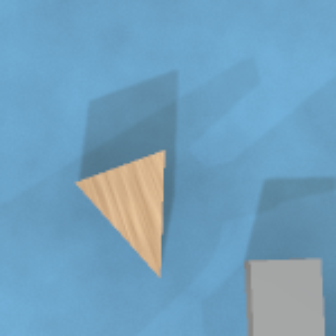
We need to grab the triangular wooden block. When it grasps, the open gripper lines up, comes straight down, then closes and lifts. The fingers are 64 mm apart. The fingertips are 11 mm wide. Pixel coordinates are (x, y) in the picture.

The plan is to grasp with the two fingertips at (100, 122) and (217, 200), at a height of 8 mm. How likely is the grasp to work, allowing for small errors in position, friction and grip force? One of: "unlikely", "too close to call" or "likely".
too close to call
